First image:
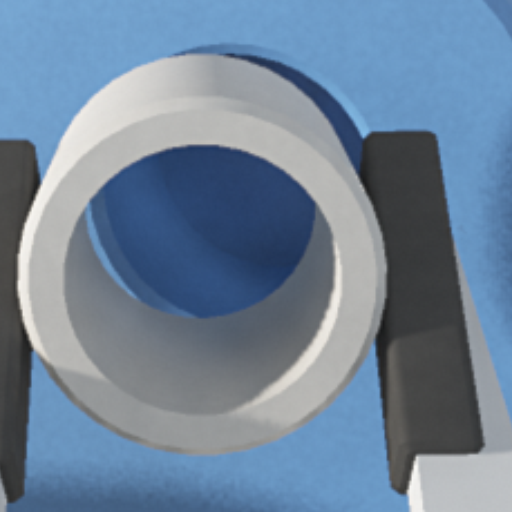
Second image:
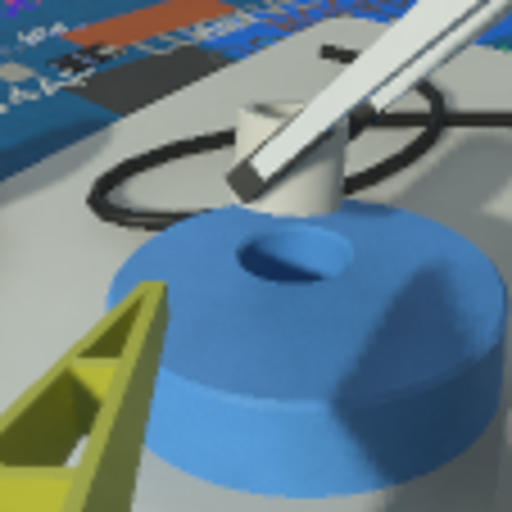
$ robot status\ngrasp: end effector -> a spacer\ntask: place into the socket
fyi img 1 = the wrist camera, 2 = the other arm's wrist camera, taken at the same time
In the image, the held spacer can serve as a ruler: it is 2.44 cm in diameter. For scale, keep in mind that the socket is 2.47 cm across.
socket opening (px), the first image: [234, 194]
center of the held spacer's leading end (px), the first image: [200, 206]
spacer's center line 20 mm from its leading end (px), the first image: [202, 279]
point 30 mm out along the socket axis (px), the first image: [142, 298]
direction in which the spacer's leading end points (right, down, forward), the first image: [0.00, -0.08, 1.00]
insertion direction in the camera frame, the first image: [0.24, -0.09, 0.97]
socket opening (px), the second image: [294, 253]
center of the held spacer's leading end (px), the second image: [286, 201]
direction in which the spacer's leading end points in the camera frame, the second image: [-0.12, 0.94, 0.33]
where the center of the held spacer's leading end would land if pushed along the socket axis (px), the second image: [286, 251]
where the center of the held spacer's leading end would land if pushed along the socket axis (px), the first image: [233, 170]
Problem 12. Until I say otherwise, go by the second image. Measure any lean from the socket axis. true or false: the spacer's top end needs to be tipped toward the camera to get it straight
true
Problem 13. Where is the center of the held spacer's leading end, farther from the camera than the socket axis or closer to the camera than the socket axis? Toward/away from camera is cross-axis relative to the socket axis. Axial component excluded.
farther
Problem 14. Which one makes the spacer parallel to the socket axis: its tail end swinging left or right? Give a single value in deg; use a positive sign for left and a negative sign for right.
5.5
